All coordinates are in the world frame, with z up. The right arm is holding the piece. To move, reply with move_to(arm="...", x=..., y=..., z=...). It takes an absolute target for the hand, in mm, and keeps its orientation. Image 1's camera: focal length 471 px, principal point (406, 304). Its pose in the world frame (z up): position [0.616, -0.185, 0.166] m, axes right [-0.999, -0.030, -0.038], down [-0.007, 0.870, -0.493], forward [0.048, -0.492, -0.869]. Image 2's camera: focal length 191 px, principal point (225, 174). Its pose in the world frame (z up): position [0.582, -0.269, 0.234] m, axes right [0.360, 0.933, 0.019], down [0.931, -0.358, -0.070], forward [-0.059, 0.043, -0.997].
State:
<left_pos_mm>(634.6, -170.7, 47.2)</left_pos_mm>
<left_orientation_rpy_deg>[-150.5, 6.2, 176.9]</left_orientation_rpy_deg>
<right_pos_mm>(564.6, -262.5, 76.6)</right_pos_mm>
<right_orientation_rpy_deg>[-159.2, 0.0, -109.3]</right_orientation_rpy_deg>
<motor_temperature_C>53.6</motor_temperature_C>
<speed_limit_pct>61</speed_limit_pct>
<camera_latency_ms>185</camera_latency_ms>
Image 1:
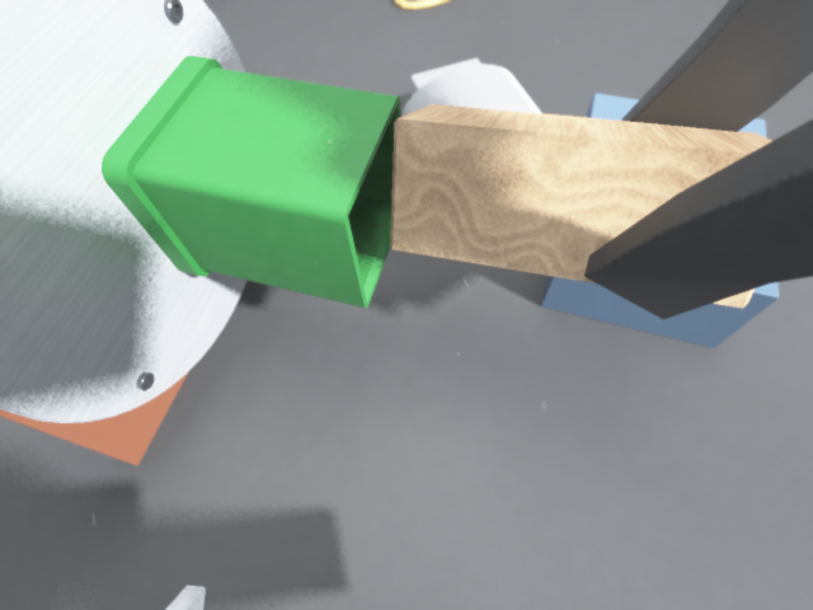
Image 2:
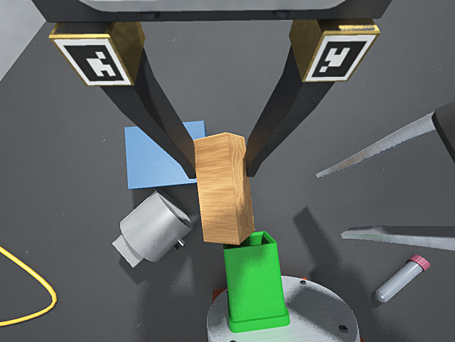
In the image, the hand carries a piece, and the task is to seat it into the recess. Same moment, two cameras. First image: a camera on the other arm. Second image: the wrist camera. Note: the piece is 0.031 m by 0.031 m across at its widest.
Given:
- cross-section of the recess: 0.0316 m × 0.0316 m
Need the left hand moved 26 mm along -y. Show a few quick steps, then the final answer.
Now at (634.6, -170.7, 47.2)
Move by (0.0, -26.0, 0.0)
x: 634.6 + 0.0 = 634.6
y: -170.7 - 26.0 = -196.7
z: 47.2 + 0.0 = 47.2
So: move_to(arm="left", x=634.6, y=-196.7, z=47.2)
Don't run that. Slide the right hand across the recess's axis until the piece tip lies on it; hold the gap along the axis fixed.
move_to(arm="right", x=567.9, y=-249.7, z=76.1)
